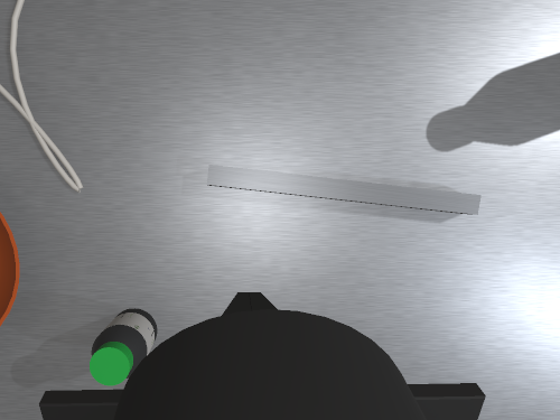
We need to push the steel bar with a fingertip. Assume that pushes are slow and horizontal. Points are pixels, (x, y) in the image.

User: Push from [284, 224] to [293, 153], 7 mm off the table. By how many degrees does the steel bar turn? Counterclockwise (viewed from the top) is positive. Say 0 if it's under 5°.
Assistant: -18
